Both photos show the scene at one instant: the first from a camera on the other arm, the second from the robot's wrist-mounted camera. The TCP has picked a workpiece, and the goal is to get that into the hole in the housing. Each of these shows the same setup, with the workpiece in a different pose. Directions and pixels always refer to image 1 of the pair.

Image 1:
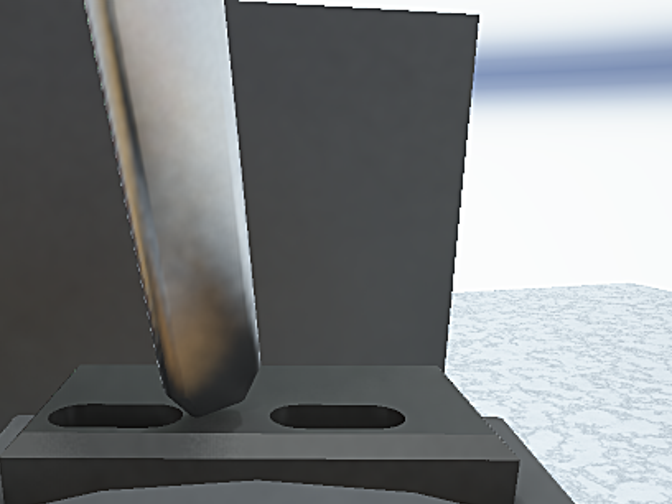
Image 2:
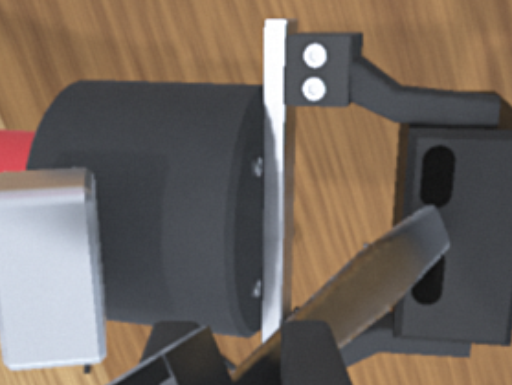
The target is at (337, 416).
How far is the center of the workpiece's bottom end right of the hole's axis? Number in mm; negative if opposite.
-14
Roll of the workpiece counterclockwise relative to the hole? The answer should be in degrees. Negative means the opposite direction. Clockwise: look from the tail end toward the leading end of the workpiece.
27
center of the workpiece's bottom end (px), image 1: (217, 404)
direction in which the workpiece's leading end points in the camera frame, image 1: [0.10, 0.82, 0.56]
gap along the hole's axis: 1 mm

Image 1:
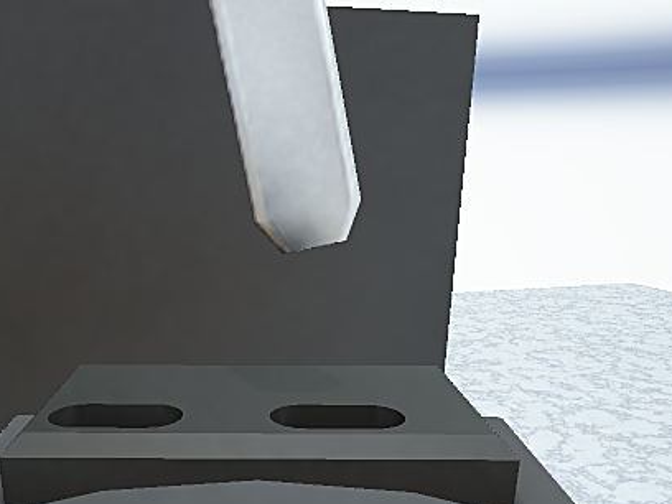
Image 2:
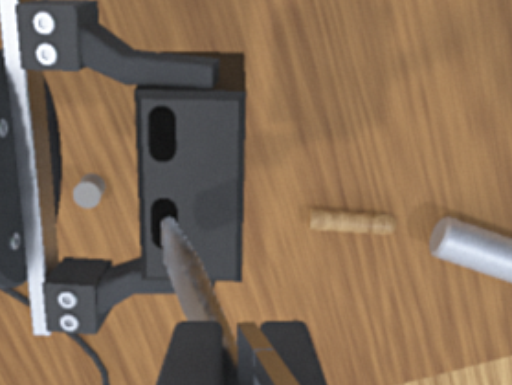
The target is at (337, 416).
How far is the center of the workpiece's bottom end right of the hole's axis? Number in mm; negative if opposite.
-3
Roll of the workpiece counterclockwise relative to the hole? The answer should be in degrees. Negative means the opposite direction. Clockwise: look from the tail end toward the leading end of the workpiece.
1
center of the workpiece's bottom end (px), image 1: (314, 247)
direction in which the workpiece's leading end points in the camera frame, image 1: [0.21, 0.96, 0.16]
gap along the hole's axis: 19 mm

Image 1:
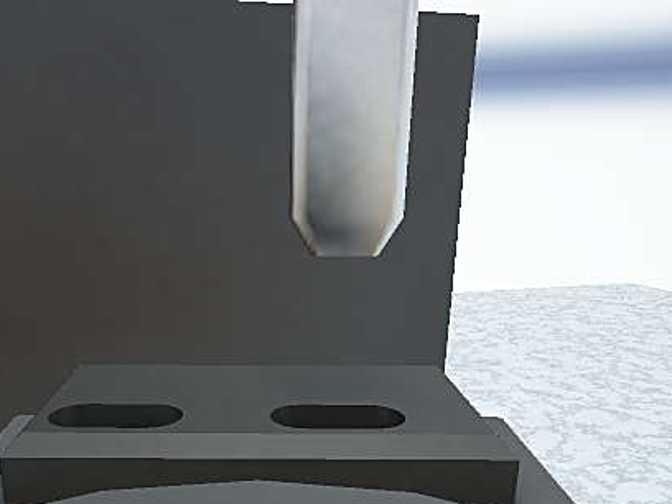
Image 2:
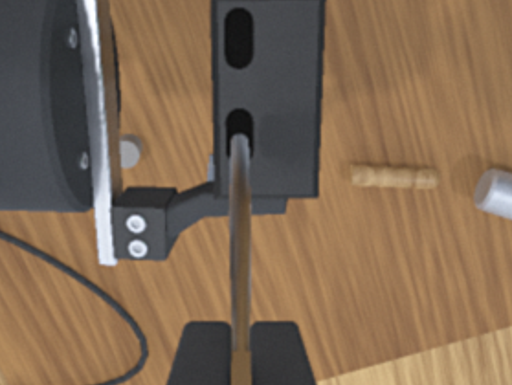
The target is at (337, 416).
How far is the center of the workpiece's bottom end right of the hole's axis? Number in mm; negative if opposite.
0
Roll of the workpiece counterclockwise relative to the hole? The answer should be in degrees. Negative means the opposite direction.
0
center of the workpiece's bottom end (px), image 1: (344, 254)
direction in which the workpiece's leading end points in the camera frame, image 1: [0.00, 0.94, 0.33]
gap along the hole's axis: 19 mm

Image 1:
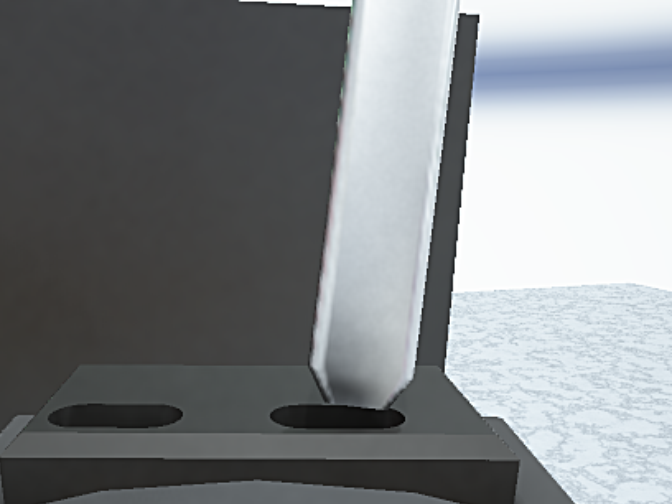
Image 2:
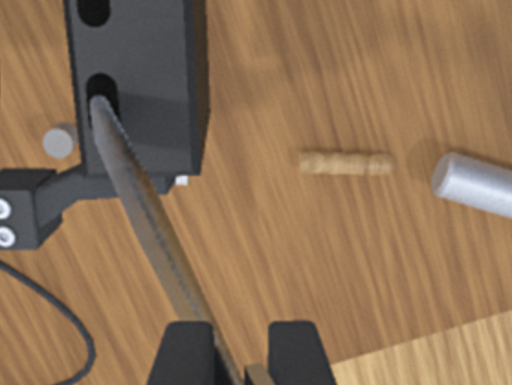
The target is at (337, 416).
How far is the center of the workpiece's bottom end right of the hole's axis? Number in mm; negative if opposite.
2
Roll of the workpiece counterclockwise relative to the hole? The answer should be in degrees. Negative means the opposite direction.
-1
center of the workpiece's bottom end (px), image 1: (356, 406)
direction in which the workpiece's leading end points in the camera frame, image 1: [-0.12, 0.99, 0.03]
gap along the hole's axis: 2 mm
